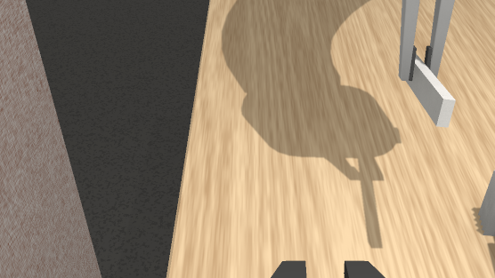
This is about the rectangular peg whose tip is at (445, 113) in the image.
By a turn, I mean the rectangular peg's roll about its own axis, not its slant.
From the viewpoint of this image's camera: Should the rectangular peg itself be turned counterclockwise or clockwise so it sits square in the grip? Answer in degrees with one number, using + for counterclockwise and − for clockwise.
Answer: 5

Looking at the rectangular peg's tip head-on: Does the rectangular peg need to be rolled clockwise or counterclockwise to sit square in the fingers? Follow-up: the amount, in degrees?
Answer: counterclockwise, 5°

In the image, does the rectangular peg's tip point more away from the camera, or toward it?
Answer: toward

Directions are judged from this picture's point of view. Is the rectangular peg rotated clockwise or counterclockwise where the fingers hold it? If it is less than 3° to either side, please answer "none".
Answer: clockwise

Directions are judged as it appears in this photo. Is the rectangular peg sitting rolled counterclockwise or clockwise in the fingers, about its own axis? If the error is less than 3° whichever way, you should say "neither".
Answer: clockwise
